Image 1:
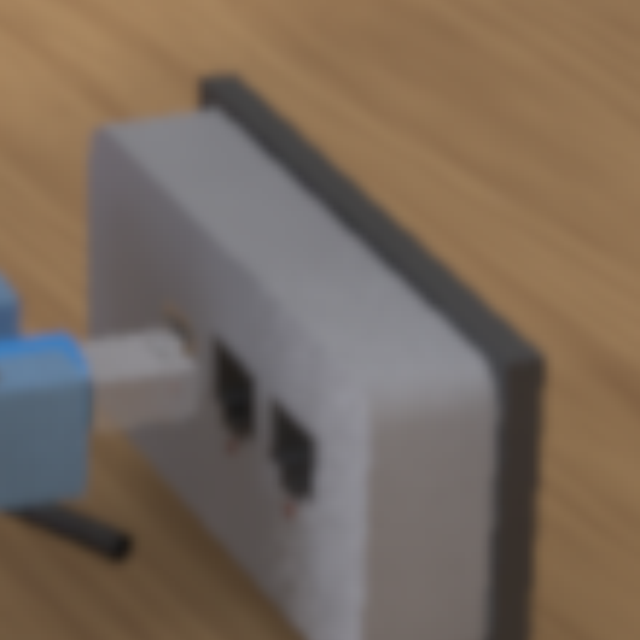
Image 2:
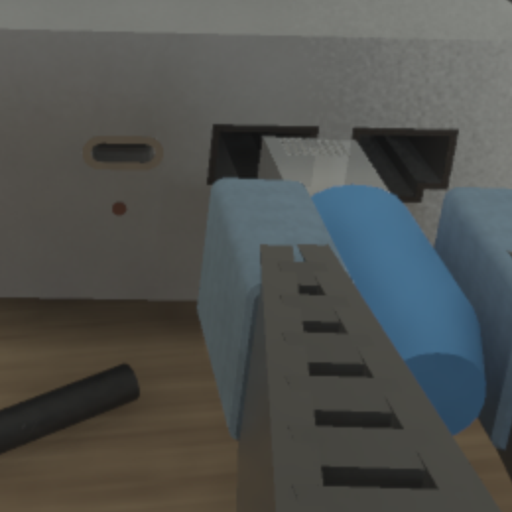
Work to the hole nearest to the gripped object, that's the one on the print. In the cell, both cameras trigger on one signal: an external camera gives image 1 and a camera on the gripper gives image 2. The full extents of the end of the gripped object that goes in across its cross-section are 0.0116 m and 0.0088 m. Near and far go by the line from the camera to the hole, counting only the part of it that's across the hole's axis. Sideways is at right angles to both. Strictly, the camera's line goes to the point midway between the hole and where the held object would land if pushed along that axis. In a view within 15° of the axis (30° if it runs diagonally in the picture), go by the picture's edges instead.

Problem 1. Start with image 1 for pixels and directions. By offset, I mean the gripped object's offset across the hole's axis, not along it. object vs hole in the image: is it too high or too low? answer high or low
high

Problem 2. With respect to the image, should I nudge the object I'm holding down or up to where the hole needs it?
down

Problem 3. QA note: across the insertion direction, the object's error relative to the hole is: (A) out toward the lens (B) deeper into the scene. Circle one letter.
A
